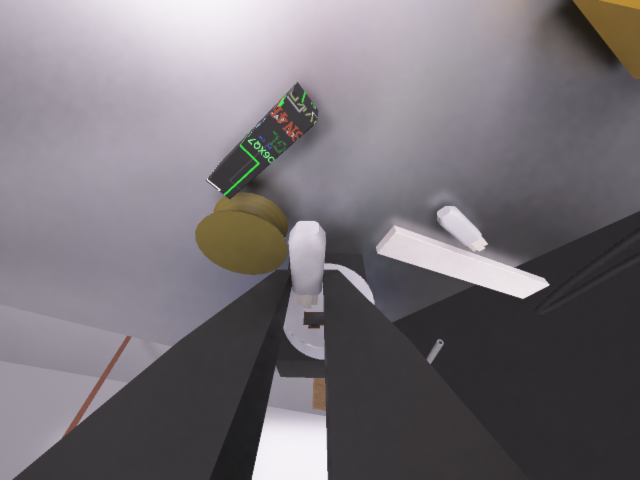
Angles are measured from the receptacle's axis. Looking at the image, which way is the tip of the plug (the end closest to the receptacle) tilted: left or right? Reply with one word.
left
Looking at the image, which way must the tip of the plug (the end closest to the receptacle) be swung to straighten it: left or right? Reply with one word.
right
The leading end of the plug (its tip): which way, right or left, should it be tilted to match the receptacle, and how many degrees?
Right, 2°
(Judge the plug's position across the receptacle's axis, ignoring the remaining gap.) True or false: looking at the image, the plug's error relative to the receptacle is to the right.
False
